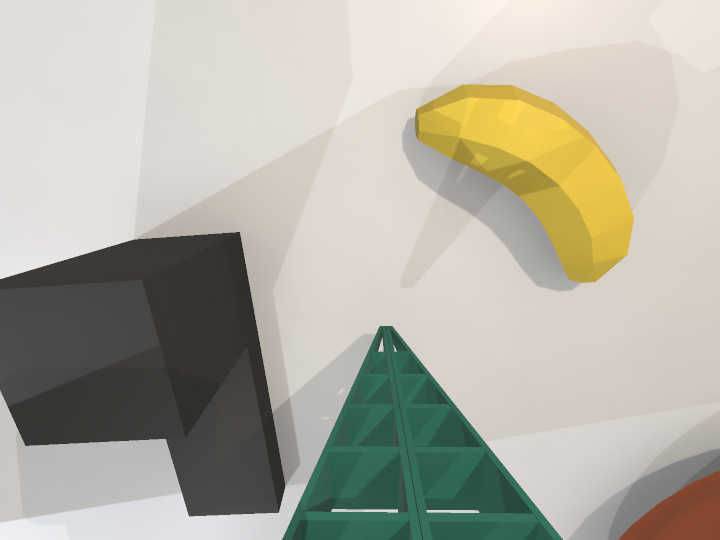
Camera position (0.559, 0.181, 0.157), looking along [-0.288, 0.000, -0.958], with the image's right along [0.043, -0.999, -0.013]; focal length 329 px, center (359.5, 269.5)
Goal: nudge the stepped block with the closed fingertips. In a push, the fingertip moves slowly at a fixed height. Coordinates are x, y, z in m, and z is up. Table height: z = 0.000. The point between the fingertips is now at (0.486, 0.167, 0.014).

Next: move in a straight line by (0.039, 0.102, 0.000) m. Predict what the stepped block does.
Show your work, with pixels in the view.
The push goes from (385, 330) to (162, 241).
In the view, it goes mostly left.
The center of mass is at (180, 360). Projected to the push's height, it's at (195, 344).
The push's line passes above the center of mass.
Pushing left, above the center of mass, turns it counterclockwise.
Answer: It slides, and turns counterclockwise by about 30° (seen from above).
